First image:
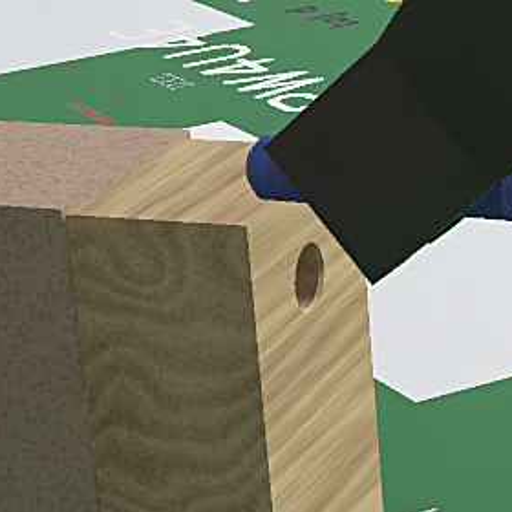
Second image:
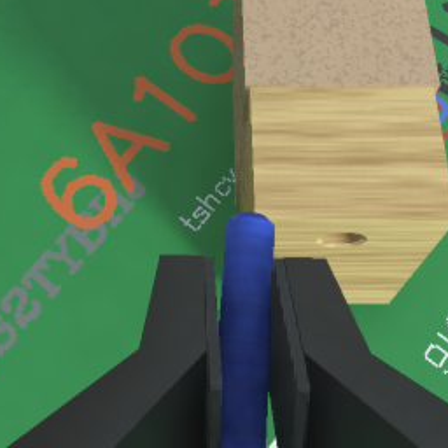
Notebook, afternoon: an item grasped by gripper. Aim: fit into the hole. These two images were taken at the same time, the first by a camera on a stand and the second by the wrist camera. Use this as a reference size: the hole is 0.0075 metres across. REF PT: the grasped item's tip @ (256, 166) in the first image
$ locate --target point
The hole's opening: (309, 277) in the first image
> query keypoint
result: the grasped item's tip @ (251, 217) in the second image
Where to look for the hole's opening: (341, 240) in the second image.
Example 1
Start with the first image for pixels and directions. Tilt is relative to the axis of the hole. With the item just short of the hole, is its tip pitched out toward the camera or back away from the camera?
Back away from the camera
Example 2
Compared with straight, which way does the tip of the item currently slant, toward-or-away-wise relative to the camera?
Away from the camera
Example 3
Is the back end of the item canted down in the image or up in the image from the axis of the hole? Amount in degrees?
Down, 1°
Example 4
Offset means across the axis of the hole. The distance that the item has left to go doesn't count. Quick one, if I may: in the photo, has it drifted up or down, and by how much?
Up, 12.4 mm
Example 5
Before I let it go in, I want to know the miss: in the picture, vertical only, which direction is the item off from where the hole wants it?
Up
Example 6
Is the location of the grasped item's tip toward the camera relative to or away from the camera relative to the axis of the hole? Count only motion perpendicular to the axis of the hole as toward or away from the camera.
Toward
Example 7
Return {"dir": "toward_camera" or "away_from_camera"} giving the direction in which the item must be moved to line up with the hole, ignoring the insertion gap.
{"dir": "away_from_camera"}
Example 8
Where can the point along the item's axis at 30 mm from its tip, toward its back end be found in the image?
(501, 185)
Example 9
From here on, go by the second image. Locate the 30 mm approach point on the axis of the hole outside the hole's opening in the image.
(360, 437)
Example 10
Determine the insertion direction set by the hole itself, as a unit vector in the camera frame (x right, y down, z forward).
[0.02, -0.85, 0.53]
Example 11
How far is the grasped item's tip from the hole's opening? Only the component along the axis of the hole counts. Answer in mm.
2.4 mm
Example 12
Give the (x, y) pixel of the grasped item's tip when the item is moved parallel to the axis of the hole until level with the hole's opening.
(250, 201)
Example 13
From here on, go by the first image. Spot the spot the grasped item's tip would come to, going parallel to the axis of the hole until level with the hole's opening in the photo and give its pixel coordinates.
(237, 165)
